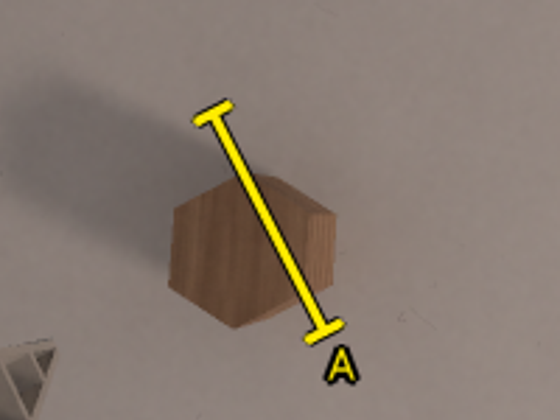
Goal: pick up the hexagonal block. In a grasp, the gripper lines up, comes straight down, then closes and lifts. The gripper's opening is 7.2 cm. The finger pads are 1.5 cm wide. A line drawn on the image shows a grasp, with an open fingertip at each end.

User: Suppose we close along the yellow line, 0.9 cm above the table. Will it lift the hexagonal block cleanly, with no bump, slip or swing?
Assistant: Yes.
